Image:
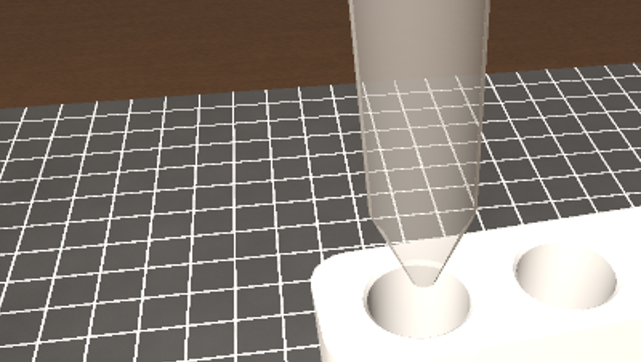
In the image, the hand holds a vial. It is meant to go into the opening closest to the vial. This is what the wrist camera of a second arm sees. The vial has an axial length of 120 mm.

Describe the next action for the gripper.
Tilt the vial's top 2.5 degrees right, pivoting on its lower end. Move the vial 0.11 cm left and 0.35 cm towards the camera. Then slide it straight in.

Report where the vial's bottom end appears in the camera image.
(423, 279)

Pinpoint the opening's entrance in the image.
(418, 296)

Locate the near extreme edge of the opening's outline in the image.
(417, 335)

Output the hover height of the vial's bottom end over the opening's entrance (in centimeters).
0.26 cm

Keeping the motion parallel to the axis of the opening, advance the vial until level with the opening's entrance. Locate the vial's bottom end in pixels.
(423, 287)
